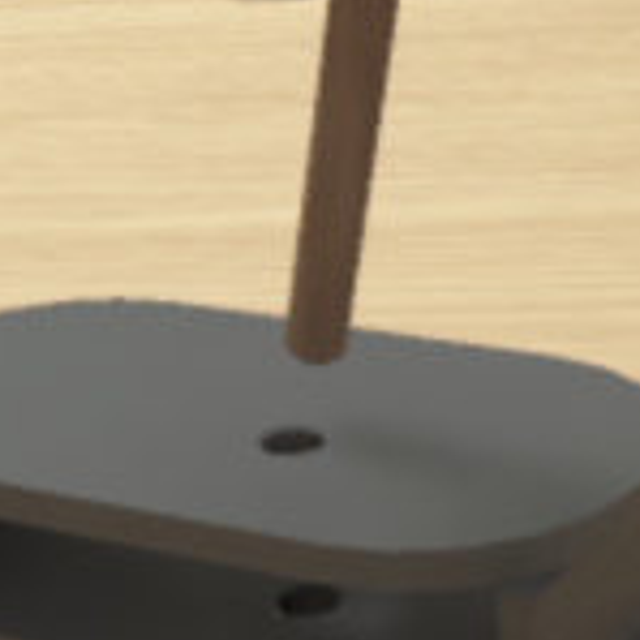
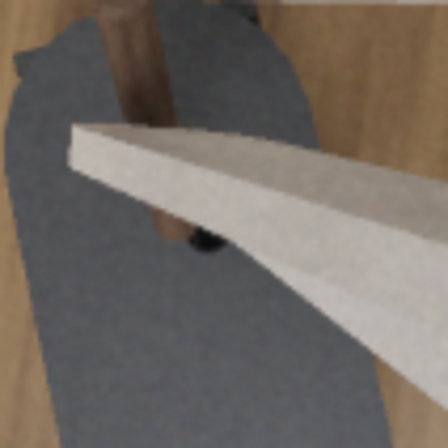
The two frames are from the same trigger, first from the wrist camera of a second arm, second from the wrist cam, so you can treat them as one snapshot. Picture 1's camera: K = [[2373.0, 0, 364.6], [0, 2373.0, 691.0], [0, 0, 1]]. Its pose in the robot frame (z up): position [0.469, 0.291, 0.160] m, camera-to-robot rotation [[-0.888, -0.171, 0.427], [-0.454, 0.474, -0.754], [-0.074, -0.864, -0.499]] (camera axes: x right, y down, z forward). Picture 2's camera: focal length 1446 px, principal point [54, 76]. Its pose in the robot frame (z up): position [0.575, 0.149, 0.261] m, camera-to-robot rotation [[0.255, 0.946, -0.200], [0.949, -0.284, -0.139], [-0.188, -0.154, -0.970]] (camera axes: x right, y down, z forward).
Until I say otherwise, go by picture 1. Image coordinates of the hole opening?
[292, 439]

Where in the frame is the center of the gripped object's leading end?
[314, 351]

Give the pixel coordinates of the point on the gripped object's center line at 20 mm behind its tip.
[344, 133]

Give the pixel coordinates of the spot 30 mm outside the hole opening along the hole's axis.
[257, 77]

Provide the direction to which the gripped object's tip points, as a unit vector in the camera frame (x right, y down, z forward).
[-0.13, 0.73, 0.67]

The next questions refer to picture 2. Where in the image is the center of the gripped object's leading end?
[176, 223]

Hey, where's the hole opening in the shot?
[207, 228]

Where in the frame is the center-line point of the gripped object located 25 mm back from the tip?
[155, 139]

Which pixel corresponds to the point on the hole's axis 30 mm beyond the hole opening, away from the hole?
[182, 212]

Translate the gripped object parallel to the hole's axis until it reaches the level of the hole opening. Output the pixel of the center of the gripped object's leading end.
[182, 226]

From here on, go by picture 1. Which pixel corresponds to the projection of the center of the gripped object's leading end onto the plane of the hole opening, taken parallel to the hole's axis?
[321, 427]

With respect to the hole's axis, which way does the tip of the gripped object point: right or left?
left

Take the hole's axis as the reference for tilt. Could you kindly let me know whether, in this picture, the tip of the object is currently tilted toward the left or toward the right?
The tip is tilted toward the left.

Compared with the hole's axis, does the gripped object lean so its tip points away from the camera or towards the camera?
away

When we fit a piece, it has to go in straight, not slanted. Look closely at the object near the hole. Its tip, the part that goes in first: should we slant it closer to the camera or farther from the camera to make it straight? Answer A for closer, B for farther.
A

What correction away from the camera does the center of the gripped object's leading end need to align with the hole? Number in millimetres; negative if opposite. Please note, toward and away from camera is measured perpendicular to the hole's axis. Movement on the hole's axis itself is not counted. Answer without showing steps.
-2.0

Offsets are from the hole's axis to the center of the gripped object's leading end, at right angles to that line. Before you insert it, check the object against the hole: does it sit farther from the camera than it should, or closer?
Farther
